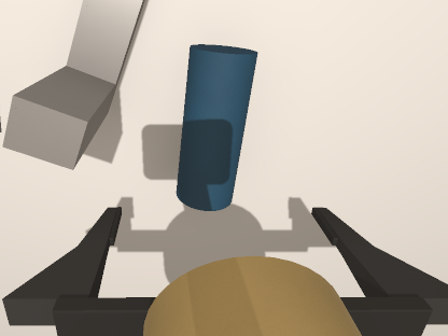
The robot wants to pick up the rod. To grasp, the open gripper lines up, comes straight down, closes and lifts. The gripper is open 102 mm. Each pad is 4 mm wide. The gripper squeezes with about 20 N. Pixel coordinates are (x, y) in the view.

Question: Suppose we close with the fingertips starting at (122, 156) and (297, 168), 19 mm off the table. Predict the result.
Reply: It's held firmly, and lifts cleanly.
